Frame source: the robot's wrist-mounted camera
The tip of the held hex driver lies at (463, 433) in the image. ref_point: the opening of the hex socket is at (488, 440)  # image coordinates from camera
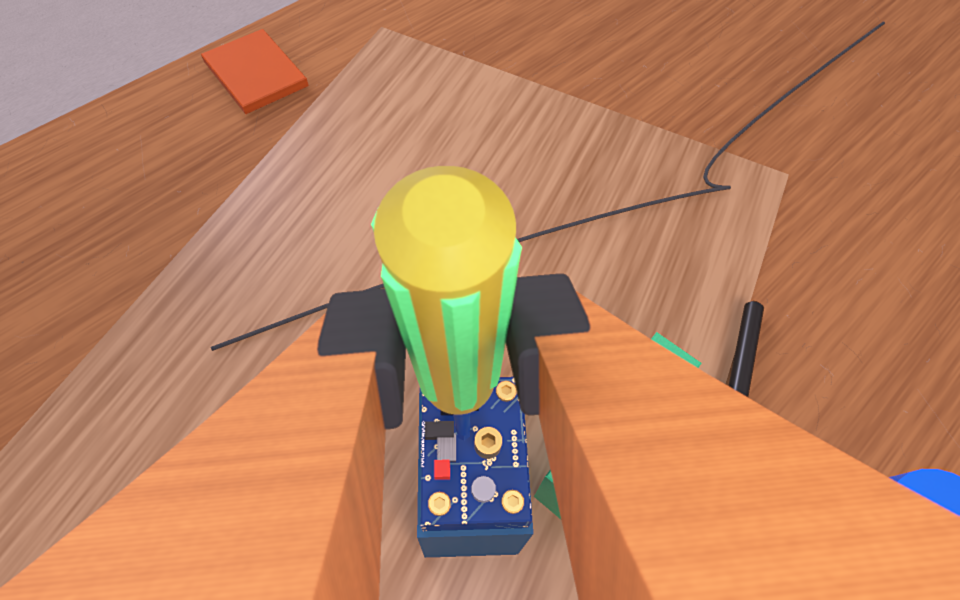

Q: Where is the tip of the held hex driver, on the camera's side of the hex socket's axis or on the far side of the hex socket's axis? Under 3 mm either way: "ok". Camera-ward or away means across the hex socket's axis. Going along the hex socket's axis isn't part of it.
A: ok
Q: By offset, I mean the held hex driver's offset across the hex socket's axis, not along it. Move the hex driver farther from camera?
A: Yes
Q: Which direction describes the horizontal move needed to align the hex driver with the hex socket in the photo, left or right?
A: Right
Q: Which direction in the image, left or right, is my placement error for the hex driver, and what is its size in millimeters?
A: Left, 7.5 mm
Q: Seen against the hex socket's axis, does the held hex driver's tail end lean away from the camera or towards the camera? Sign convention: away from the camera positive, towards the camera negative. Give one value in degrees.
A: -7.9
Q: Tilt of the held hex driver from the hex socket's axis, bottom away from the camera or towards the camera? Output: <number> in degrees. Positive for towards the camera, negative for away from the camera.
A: -7.9
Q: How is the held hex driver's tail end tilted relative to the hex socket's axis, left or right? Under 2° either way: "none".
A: none
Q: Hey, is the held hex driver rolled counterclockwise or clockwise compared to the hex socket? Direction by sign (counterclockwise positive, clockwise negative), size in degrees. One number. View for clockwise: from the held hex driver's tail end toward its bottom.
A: 3.8
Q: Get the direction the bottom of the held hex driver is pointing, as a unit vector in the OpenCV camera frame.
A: [-0.01, 0.37, 0.93]
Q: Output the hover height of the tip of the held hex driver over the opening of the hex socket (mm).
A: 9.7
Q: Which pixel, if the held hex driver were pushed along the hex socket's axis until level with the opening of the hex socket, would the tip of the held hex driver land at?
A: (463, 443)
